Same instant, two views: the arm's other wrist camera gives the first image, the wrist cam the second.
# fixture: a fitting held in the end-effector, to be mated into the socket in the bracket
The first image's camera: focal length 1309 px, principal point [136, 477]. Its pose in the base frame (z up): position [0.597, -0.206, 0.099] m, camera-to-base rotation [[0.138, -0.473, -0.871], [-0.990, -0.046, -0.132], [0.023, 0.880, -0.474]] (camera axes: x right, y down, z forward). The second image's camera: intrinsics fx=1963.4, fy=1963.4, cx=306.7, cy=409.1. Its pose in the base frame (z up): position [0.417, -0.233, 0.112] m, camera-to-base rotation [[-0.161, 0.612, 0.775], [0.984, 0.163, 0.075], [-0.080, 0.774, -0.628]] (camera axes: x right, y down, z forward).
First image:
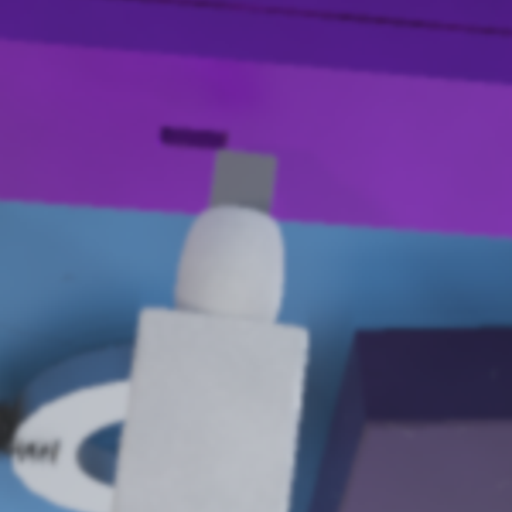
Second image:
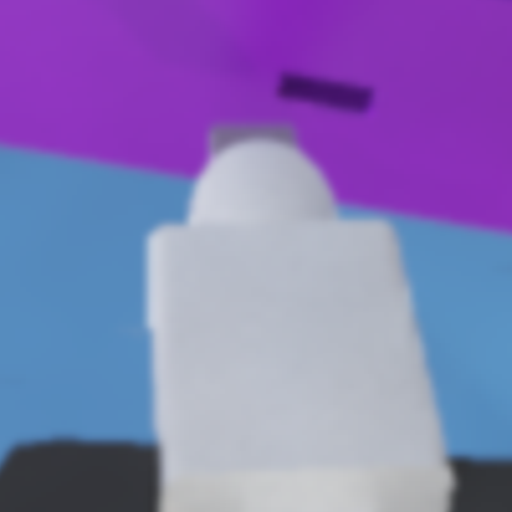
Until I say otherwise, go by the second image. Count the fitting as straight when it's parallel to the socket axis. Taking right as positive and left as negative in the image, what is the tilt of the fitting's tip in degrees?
-8°
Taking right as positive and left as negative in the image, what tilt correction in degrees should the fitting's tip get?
8°
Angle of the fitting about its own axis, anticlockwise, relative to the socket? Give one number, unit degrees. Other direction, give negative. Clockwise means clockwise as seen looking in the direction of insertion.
7
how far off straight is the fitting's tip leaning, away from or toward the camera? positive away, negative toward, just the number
+14°
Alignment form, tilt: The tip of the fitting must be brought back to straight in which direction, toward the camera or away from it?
The tip must be brought back 14° toward the camera.
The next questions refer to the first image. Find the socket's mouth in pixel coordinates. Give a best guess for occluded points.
[193, 139]
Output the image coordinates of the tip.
[246, 156]
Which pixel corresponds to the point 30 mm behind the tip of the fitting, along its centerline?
[204, 470]
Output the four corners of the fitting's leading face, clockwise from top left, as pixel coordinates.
[217, 148], [277, 156], [275, 164], [216, 157]
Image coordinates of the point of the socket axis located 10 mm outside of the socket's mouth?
[198, 223]
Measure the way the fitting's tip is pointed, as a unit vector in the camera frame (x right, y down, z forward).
[0.14, -0.95, 0.26]
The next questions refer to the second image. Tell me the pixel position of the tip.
[251, 134]
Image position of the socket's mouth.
[326, 94]
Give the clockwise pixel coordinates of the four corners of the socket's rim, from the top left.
[282, 74], [374, 90], [368, 115], [277, 99]
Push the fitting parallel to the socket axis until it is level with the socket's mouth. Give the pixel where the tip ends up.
[256, 101]
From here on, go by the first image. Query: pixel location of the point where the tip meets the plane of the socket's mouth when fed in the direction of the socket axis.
[244, 130]
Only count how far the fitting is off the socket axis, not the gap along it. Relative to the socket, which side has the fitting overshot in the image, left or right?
Right
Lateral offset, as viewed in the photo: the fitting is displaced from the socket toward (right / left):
Right
